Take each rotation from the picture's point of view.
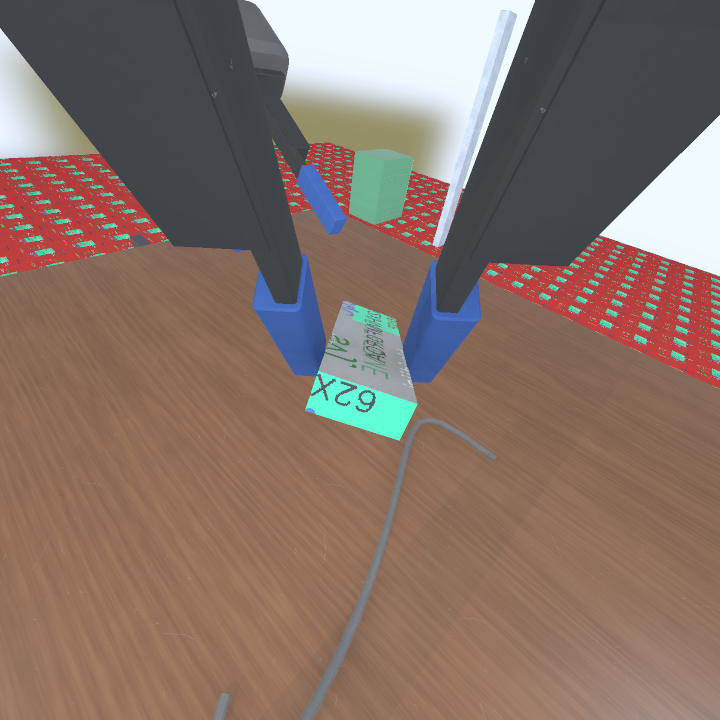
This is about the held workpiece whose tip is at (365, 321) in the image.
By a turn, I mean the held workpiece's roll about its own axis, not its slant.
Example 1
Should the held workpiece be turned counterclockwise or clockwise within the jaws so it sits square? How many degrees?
counterclockwise, 17°
